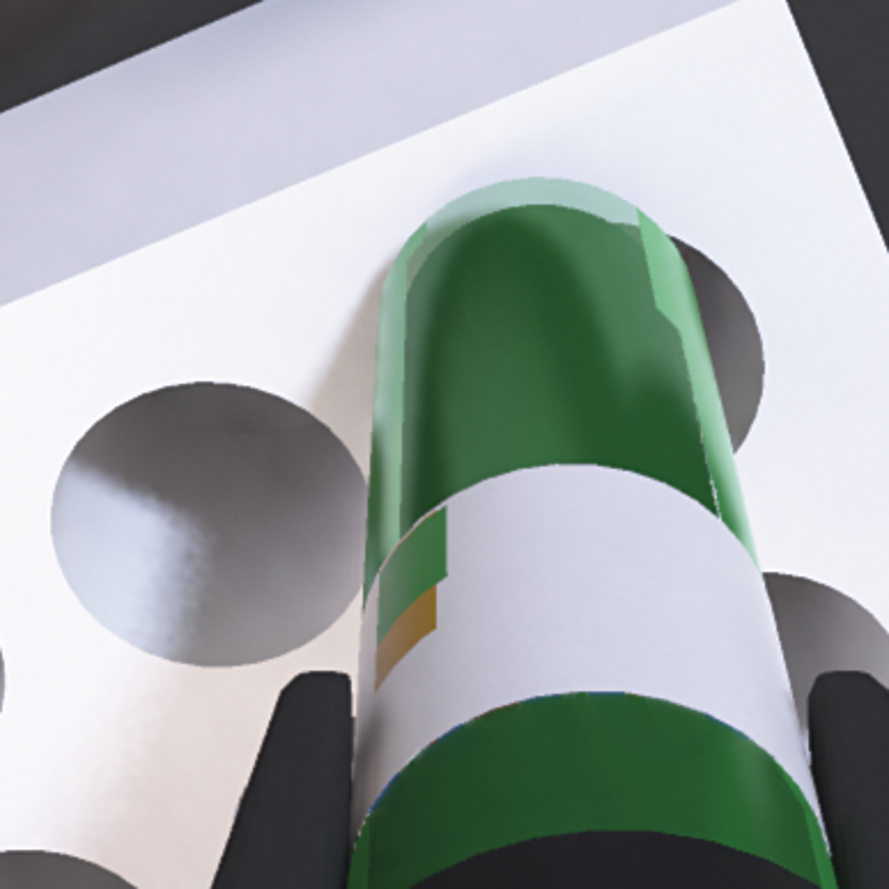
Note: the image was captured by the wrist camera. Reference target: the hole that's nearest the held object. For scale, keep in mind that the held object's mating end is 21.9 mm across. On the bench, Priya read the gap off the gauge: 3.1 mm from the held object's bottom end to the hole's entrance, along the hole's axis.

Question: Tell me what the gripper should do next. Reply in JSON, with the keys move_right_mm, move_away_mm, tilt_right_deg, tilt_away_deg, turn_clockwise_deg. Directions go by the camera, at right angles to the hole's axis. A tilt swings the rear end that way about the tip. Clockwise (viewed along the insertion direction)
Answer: {"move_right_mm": 3.8, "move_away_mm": 6.3, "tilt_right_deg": 0, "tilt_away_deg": 0, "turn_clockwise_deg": 0}
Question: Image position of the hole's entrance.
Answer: [597, 376]
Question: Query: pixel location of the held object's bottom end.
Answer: [536, 320]
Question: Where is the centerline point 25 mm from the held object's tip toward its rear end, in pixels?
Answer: [552, 495]
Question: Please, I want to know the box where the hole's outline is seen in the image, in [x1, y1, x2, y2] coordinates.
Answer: [431, 222, 764, 522]
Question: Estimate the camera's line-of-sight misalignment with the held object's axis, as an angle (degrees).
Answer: 24.7
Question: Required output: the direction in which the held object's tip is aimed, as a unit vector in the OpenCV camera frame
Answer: [0.00, -0.37, 0.93]
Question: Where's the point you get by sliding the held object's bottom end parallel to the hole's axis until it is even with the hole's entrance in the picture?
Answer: [535, 301]
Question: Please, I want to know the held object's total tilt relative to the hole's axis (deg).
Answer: 0.0
